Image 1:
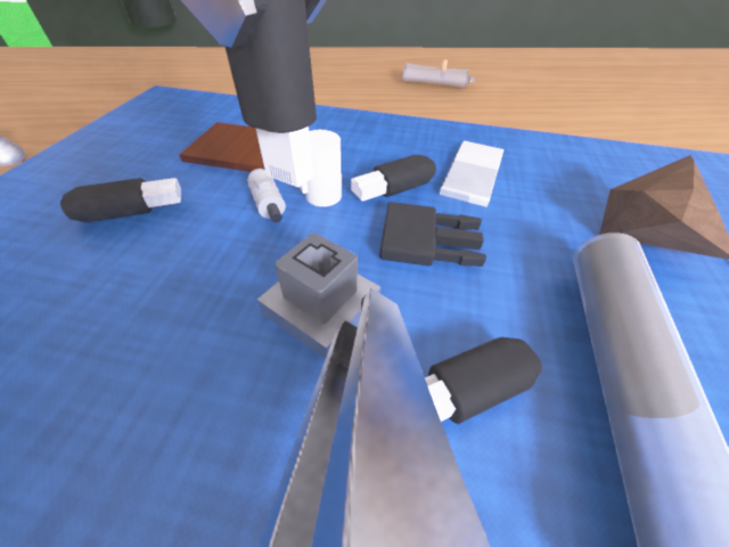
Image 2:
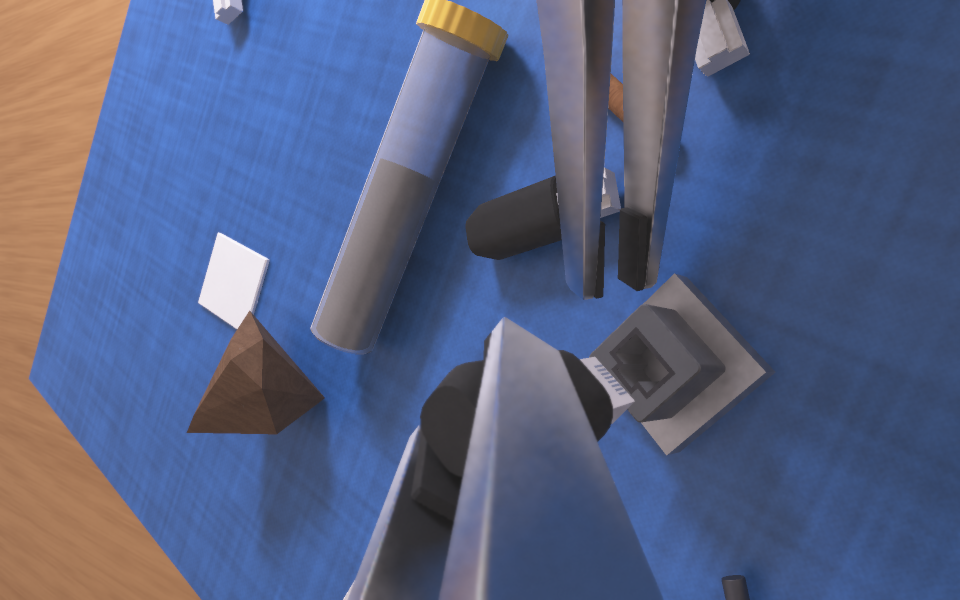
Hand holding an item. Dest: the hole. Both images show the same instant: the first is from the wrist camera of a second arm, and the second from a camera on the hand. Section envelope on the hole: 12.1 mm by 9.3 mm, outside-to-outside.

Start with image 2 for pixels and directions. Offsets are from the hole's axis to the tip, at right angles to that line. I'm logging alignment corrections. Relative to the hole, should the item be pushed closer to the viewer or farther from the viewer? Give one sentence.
It should be pushed farther from the viewer.

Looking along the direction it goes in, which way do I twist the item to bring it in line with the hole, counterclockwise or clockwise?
Twist it 2.1° clockwise.

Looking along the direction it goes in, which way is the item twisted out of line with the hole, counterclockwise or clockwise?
It's twisted 2.1° counterclockwise out of line.

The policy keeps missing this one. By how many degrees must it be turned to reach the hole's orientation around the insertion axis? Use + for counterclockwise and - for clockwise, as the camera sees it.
-2.1°

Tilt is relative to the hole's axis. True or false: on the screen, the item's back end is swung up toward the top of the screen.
False

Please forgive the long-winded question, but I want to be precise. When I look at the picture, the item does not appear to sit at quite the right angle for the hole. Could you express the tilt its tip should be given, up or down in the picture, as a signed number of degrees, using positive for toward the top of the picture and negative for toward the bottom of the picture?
-5.6°

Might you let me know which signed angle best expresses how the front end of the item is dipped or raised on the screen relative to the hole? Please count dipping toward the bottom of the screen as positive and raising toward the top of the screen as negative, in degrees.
-5.6°

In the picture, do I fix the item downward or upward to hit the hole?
Fix it upward in the picture.

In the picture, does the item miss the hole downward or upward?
It misses downward in the picture.

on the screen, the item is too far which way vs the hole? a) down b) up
a
